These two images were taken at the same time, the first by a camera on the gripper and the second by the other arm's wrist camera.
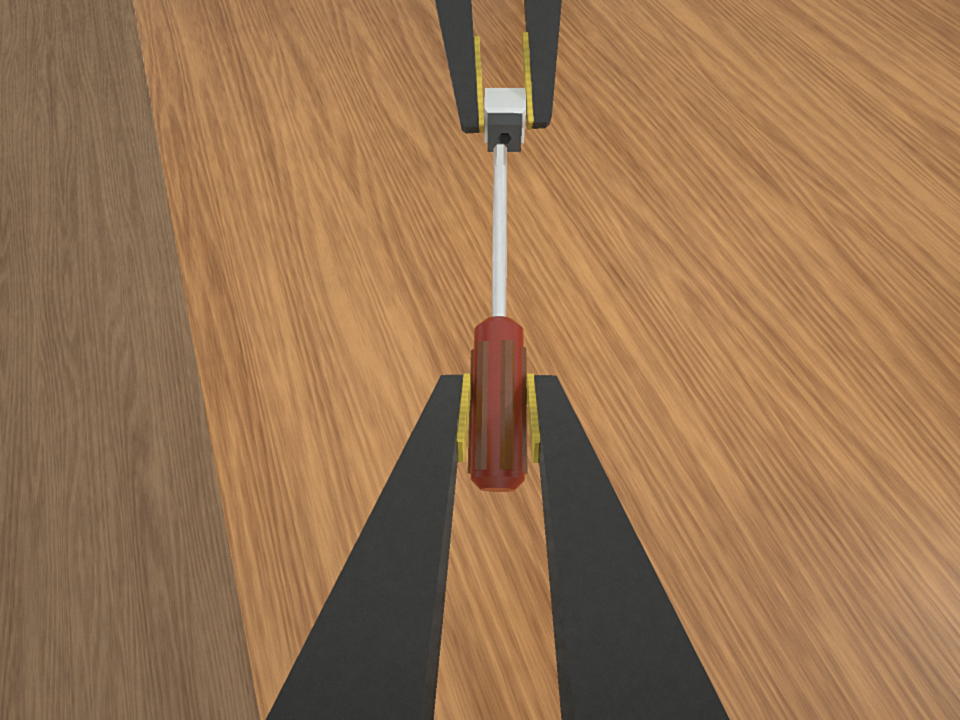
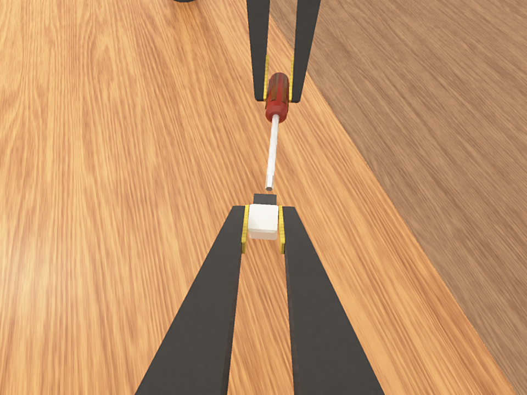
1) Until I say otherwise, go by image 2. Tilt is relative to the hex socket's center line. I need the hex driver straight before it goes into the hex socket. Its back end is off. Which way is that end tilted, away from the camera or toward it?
Away from the camera.
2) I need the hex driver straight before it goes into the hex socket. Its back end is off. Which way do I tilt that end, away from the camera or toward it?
Toward the camera.
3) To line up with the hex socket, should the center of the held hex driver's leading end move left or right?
left
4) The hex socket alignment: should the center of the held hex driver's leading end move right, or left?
left
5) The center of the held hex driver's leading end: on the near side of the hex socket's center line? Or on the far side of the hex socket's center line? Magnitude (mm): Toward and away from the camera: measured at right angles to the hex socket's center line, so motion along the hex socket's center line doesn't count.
0 mm
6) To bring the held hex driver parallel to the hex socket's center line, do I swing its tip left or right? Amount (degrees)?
0.7° right
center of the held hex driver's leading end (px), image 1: (500, 147)
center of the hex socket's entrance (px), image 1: (504, 138)
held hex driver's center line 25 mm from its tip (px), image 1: (500, 202)
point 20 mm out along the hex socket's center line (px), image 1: (504, 170)
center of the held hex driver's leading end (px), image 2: (269, 188)
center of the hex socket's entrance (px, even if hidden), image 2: (265, 198)
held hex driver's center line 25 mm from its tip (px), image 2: (271, 160)
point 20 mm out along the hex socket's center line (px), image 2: (268, 169)
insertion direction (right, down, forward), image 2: [-0.08, 0.90, -0.42]
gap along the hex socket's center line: 6 mm
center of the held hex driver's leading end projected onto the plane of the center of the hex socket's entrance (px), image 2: (268, 198)
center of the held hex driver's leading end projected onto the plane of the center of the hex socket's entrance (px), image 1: (500, 138)
